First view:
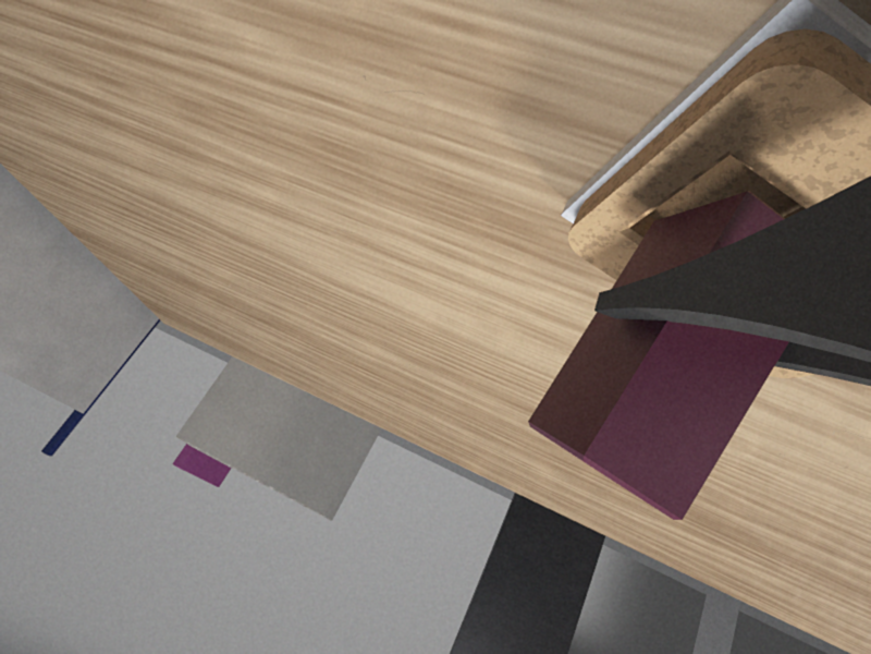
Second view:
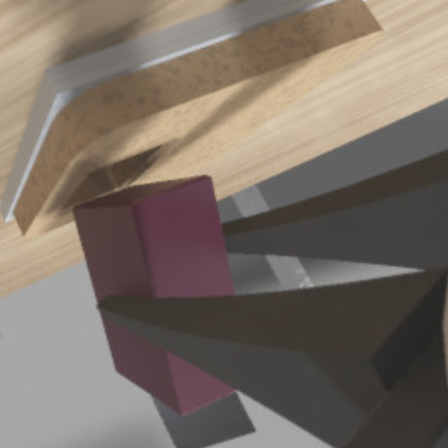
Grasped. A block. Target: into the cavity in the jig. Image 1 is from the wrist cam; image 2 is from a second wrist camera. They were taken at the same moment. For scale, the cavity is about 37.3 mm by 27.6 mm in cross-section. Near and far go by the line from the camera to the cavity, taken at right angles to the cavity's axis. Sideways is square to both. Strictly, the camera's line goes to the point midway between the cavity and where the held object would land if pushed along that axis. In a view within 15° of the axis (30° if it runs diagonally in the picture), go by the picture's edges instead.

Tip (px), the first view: (736, 235)
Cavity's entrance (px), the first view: (713, 229)
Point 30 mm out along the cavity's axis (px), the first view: (684, 319)
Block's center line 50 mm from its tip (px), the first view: (629, 408)
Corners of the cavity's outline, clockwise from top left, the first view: (627, 232), (728, 160), (819, 224), (701, 282)
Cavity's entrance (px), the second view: (109, 183)
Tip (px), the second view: (132, 192)
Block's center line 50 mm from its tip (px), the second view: (166, 335)
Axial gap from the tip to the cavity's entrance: 7.7 mm
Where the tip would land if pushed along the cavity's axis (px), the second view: (121, 171)
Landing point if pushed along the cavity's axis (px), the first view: (743, 212)
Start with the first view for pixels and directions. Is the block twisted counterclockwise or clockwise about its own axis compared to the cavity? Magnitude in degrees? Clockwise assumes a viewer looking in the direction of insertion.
Clockwise, 1°
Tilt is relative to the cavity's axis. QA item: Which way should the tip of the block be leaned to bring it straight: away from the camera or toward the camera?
The tip should be leaned 16° away from the camera.
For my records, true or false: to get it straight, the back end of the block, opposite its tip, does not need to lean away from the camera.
True
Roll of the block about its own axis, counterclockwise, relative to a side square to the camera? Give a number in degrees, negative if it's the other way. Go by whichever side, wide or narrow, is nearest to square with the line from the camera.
-29
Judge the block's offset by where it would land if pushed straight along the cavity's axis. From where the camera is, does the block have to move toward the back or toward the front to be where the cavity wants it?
back
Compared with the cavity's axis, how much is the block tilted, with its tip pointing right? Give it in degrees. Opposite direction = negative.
13
